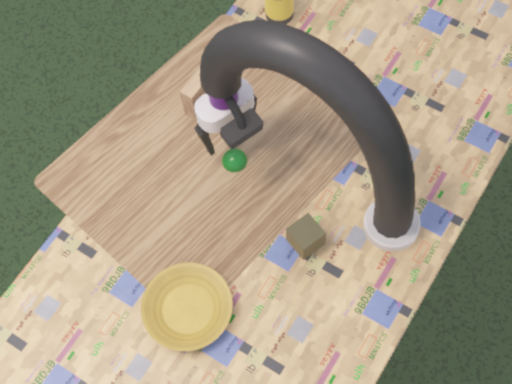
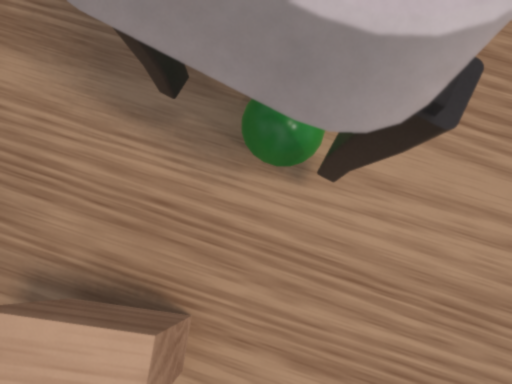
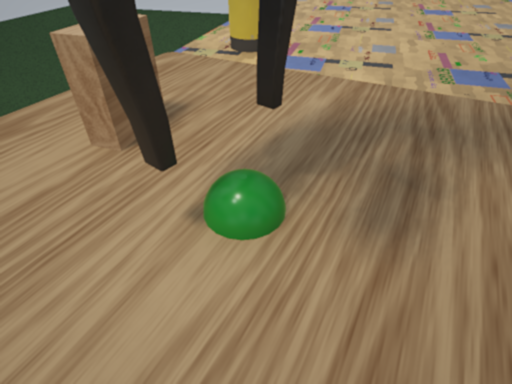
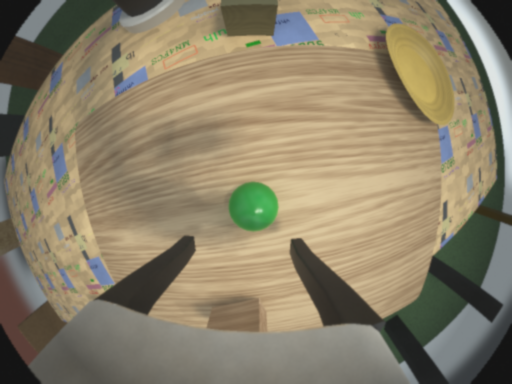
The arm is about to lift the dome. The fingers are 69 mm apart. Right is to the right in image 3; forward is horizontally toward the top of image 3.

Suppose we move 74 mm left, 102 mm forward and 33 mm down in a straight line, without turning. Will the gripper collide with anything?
Yes
